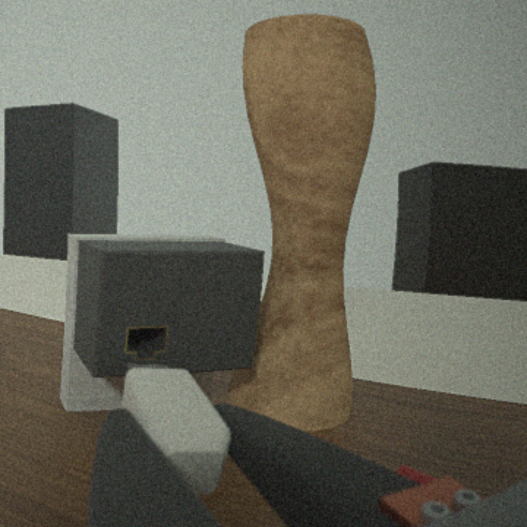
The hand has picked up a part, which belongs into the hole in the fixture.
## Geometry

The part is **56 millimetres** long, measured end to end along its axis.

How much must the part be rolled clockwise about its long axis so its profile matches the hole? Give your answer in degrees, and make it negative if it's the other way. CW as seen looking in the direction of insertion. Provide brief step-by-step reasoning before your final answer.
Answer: Across its leading end, its midline runs from (126, 374) to (165, 375)
Matched to the hole, that would run from (126, 374) to (166, 375)
So it's rolled about 1° clockwise
=> -1
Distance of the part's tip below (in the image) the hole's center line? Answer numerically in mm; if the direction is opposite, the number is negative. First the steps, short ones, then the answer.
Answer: Leading end at (146, 375), hole at (146, 339)
Gap along the axis ≈ 5.5 mm
Pushed straight in, it lands at (140, 369)
Its miss has a component of 29.1 px down in the image
Scale that way ≈ 3.28 px/mm
Offset = 29.1 / 3.28 = 8.9 mm
=> 8.9
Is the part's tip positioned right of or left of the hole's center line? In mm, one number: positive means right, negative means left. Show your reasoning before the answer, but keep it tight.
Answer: Leading end at (146, 375), hole at (146, 339)
Gap along the axis ≈ 5.5 mm
Pushed straight in, it lands at (140, 369)
Its miss has a component of 4.0 px left
Scale that way ≈ 3.19 px/mm
Offset = 4.0 / 3.19 = 1.3 mm
=> -1.3
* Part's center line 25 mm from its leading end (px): (162, 409)
